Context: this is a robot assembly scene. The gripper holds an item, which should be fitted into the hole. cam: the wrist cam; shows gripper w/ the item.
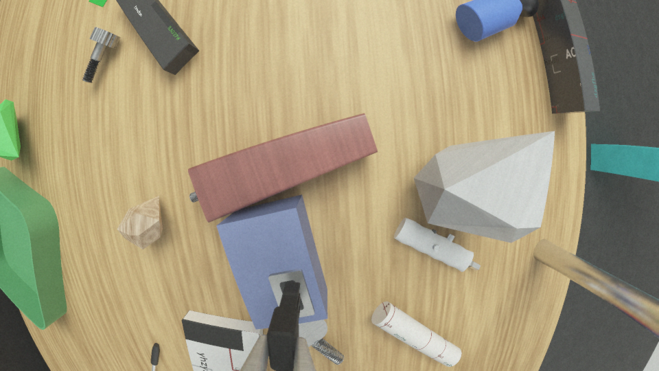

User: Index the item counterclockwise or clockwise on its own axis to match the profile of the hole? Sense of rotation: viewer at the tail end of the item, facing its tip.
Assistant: counterclockwise
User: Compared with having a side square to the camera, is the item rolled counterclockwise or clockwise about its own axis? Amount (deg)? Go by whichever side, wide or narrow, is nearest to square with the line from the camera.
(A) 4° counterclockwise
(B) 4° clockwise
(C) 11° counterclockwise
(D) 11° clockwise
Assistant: C
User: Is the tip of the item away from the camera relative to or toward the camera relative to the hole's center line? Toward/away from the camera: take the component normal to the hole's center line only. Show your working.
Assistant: Tip at (293, 295), hole at (291, 296)
Gap along the axis ≈ 3.2 mm
Pushed straight in, it lands at (293, 292)
Its miss has a component of 4.5 px toward the camera
Scale that way ≈ 1.59 px/mm
Offset = 4.5 / 1.59 = 2.8 mm
Final answer: toward
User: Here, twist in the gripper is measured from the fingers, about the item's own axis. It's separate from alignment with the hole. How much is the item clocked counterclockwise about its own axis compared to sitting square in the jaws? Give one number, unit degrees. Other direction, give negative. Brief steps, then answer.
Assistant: Across its tip, its midline runs from (286, 295) to (300, 295)
Square in the fingers, that would run from (286, 295) to (300, 295)
So it's rolled about 0°
Final answer: 0
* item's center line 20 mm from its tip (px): (288, 317)
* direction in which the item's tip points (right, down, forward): [-0.01, -0.15, 0.99]
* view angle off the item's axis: 32°
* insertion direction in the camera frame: [-0.01, -0.15, 0.99]
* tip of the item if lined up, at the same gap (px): (291, 299)
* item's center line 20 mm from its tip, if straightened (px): (288, 317)
